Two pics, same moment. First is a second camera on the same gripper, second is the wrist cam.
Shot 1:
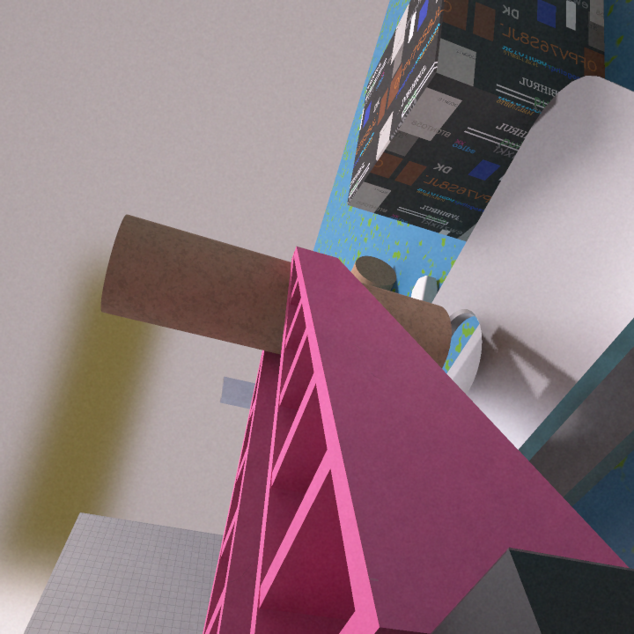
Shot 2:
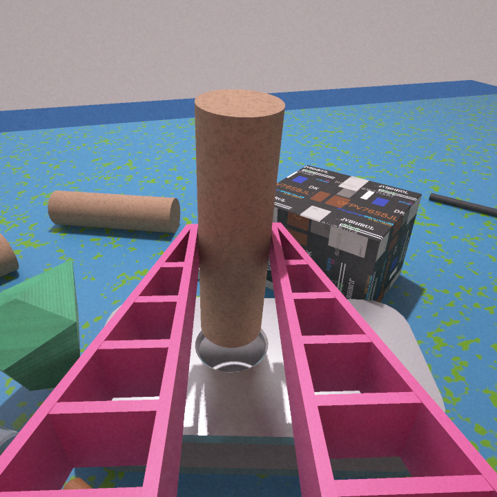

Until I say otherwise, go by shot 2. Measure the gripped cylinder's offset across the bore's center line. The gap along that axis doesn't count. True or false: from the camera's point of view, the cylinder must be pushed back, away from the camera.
False
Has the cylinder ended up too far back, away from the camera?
Yes
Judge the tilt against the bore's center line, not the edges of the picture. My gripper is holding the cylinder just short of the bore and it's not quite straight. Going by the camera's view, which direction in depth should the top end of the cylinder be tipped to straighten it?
Away from the camera
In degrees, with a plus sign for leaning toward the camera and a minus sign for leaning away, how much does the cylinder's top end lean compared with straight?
+4°
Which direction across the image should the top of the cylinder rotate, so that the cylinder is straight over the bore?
Left
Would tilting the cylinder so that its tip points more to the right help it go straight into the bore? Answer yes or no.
yes
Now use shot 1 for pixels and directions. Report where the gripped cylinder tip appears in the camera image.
(426, 345)
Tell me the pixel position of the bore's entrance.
(452, 358)
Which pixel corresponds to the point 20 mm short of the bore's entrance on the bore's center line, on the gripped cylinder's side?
(393, 344)
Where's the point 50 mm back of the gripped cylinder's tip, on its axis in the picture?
(276, 306)
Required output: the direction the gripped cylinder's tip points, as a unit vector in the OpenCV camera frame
[0.93, 0.24, 0.28]
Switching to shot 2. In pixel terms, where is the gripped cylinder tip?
(231, 323)
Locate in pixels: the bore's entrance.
(231, 343)
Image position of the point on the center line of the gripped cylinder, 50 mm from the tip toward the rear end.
(234, 229)
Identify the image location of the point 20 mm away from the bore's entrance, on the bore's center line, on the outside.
(230, 308)
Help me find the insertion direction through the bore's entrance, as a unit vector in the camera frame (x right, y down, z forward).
[0.00, 0.83, 0.56]
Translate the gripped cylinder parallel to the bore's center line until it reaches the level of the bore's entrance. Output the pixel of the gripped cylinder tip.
(231, 336)
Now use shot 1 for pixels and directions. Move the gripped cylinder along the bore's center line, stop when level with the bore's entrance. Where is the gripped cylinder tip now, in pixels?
(448, 351)
